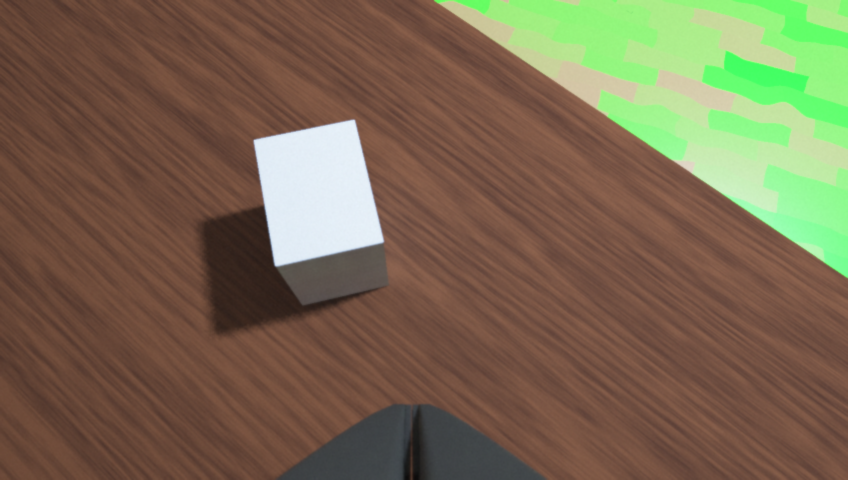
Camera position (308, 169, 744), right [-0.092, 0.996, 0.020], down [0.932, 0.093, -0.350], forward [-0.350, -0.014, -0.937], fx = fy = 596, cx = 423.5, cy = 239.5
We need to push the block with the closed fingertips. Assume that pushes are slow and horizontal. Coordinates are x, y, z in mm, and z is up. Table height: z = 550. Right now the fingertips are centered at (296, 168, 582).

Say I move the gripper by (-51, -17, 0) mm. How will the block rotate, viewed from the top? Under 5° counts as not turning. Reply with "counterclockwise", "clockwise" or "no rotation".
counterclockwise

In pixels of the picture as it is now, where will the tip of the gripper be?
(370, 224)

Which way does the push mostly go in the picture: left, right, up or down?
up

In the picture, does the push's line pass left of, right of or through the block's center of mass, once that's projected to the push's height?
Right of it
